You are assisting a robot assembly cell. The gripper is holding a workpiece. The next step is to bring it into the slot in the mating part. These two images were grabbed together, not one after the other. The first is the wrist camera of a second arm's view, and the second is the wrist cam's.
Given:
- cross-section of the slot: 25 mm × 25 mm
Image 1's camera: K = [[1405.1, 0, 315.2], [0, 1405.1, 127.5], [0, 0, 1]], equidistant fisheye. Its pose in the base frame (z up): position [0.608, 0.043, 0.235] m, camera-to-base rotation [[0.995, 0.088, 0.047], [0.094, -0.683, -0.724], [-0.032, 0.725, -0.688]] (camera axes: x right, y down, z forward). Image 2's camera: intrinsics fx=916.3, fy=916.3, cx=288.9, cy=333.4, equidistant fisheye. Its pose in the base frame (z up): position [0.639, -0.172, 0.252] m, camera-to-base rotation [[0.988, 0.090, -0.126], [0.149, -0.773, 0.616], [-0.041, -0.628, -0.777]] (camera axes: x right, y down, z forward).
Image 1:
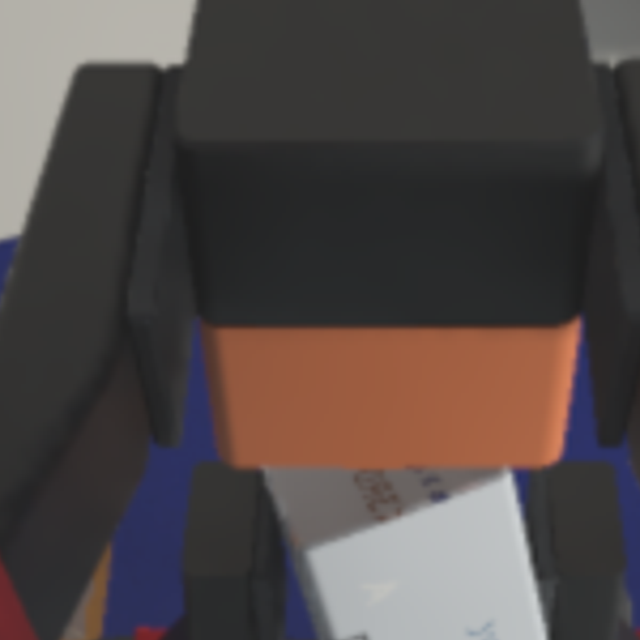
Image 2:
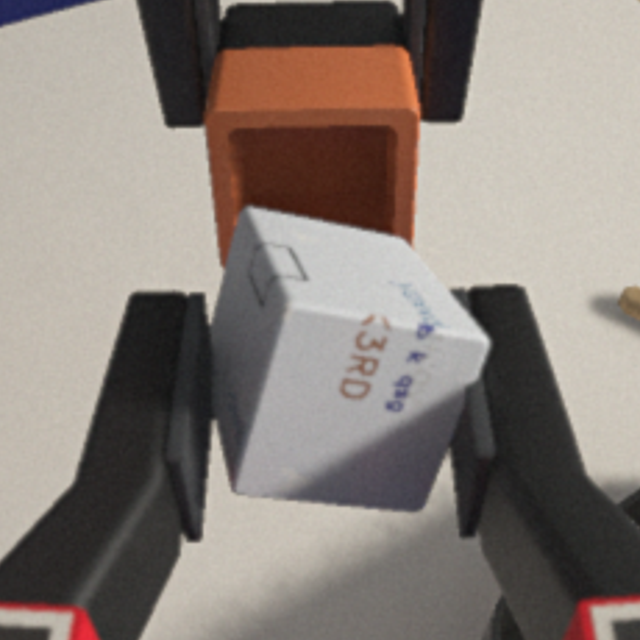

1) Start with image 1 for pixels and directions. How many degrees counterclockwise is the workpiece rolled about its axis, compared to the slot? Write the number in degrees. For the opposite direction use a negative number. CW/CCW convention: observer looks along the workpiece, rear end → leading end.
-19.2

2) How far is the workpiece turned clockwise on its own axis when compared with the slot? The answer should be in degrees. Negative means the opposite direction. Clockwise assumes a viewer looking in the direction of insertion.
19.2

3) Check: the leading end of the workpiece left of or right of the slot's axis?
left

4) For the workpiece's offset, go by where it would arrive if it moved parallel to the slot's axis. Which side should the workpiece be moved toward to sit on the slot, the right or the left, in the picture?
right

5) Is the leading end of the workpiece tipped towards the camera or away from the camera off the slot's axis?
away

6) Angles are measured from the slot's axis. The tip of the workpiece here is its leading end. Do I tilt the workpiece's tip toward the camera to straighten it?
Yes.

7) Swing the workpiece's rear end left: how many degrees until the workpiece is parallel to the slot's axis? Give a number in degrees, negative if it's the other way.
12.3

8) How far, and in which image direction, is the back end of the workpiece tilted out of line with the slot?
12.3° to the right

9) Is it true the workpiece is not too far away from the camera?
No

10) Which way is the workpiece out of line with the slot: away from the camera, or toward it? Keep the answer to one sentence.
It is out of line away from the camera.

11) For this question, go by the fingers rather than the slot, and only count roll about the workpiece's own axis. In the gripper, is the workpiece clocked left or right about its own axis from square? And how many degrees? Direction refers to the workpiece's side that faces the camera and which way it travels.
right, 17.4 degrees
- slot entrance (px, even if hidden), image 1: (389, 340)
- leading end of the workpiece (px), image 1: (374, 453)
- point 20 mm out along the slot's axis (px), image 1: (389, 462)
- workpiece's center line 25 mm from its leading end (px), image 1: (419, 616)
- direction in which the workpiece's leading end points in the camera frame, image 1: [-0.24, -0.90, -0.36]
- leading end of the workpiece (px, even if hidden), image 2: (303, 302)
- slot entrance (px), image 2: (314, 195)
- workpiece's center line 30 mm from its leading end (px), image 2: (358, 414)
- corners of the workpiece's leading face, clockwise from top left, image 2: (243, 208), (403, 241), (355, 385), (203, 362)
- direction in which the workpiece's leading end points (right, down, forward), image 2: [-0.19, -0.44, 0.88]
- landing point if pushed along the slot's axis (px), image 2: (304, 208)
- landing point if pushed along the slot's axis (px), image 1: (372, 322)

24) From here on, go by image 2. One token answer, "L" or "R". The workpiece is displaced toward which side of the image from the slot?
L
